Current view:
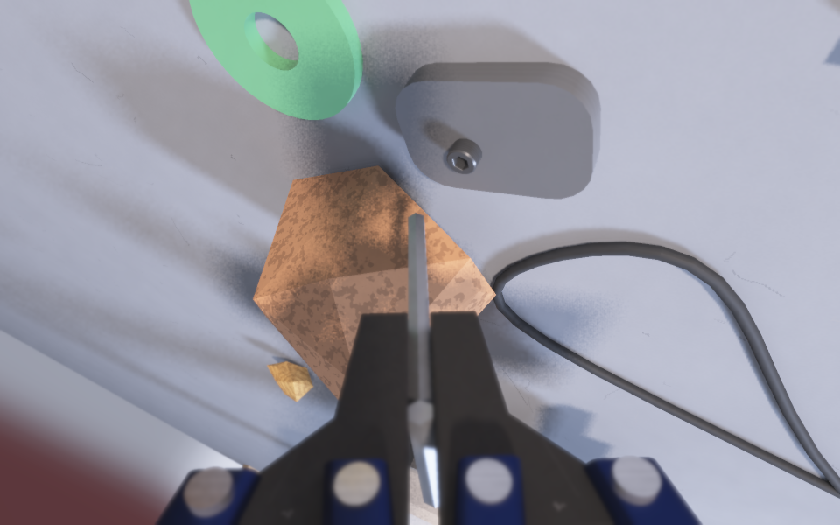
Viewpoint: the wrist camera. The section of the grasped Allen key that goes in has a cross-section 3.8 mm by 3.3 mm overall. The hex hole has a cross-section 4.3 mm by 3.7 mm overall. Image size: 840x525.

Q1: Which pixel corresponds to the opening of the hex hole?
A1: (460, 163)
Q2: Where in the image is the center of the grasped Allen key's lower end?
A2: (416, 219)
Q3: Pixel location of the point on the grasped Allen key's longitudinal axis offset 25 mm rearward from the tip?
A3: (418, 293)
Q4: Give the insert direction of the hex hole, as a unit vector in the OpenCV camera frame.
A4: [0.40, -0.77, 0.50]
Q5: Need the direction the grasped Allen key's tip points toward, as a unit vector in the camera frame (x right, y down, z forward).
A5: [-0.02, -0.58, 0.81]
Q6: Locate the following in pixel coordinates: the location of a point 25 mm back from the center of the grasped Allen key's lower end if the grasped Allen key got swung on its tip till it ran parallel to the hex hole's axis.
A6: (362, 315)
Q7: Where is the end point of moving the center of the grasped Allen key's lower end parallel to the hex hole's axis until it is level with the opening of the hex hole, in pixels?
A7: (457, 146)
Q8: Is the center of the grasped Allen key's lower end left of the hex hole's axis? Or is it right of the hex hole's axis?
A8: Left
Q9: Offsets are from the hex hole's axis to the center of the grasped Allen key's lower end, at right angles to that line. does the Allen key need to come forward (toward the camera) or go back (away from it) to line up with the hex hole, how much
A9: back, 4.6 mm
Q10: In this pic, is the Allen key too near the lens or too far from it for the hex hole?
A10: Too near
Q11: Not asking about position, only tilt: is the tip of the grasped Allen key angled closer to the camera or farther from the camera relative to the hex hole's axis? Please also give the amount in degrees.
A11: 28° farther
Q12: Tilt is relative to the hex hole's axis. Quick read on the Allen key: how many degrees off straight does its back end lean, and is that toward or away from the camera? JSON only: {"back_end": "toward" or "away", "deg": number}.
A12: {"back_end": "toward", "deg": 28}
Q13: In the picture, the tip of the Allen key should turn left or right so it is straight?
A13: right
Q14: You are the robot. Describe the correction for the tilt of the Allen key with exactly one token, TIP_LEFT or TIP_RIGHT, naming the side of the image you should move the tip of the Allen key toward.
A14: TIP_RIGHT
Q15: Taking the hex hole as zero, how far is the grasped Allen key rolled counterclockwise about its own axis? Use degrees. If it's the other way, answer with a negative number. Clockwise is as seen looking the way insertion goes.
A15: -5
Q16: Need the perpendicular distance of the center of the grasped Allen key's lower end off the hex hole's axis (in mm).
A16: 5.3
